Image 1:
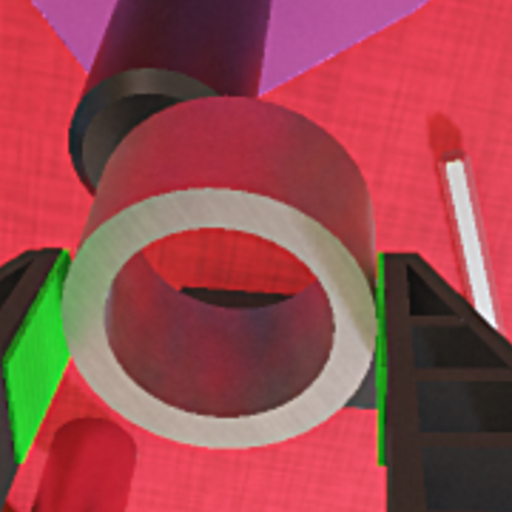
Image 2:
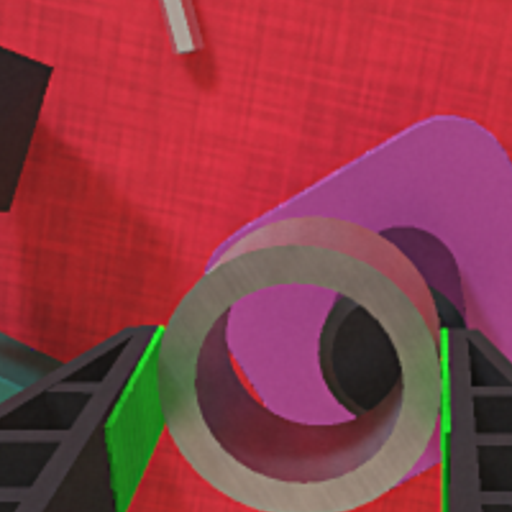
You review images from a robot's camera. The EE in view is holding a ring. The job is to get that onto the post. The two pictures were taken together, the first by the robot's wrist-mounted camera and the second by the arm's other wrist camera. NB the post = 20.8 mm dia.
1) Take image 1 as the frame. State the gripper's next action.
Tilt the ring's back end 2 degrees away from the viewer, pivoting on its leading end. Move the ring 10.2 mm to the left and 1.4 mm toward the viewer. Then push it straight on.
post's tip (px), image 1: [156, 160]
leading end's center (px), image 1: [236, 224]
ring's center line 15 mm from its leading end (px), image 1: [224, 297]
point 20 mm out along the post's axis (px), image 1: [131, 256]
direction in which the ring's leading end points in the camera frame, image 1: [-0.01, -0.59, 0.81]
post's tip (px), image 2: [394, 356]
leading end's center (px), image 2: [317, 339]
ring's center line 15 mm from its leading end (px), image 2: [304, 372]
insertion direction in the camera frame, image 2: [-0.02, -0.29, 0.96]
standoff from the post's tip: 7.4 mm
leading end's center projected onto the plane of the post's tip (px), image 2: [322, 327]
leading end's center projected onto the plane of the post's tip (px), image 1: [241, 190]
